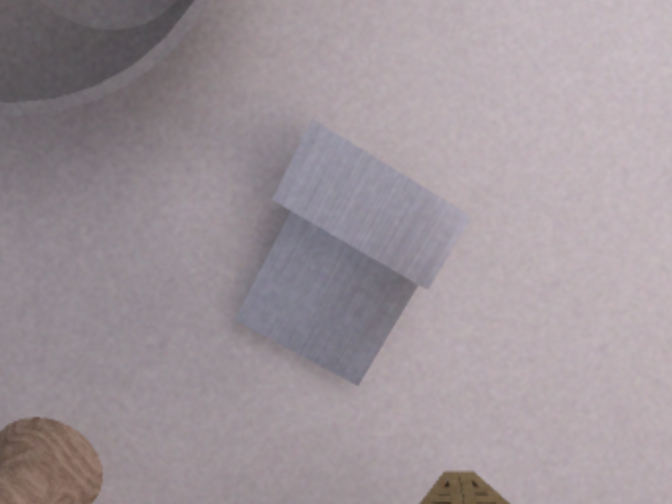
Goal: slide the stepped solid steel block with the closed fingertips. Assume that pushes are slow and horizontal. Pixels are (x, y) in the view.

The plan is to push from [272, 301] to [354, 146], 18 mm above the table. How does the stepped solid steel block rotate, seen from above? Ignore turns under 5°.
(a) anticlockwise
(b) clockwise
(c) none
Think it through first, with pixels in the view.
In the view, it goes mostly up.
The center of mass is at [361, 237].
The push's line passes left of the center of mass.
Pushing up, left of the center of mass, turns it clockwise.
Answer: b
